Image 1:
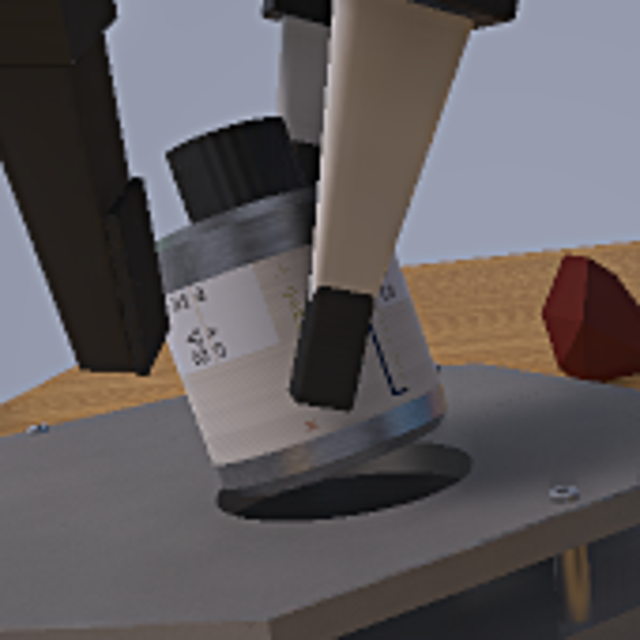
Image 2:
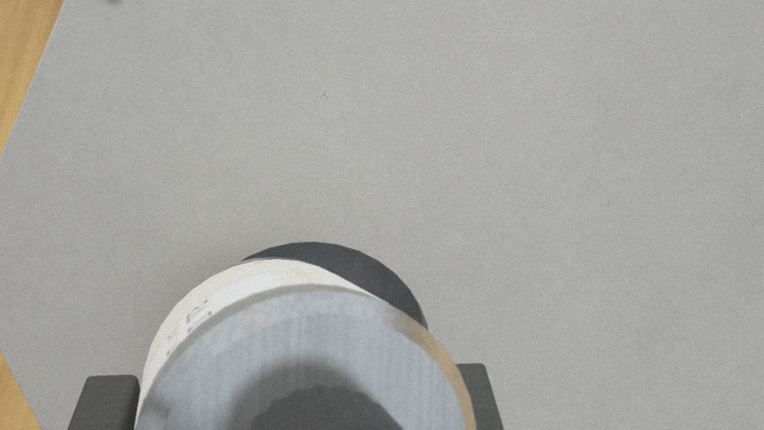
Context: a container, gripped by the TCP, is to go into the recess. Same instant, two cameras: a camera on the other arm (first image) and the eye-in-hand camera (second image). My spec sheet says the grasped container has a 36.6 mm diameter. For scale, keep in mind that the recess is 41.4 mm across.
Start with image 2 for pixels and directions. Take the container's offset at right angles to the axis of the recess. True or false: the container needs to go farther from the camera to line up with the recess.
True
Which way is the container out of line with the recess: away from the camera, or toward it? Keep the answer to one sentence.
It is out of line toward the camera.
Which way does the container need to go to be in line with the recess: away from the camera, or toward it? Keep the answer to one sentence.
It needs to go away from the camera.
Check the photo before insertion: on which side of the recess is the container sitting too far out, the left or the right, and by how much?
The left, 6.4 mm
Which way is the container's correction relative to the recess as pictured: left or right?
Right
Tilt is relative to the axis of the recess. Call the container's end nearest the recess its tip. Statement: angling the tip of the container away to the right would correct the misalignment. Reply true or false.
true
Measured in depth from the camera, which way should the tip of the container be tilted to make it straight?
Toward the camera
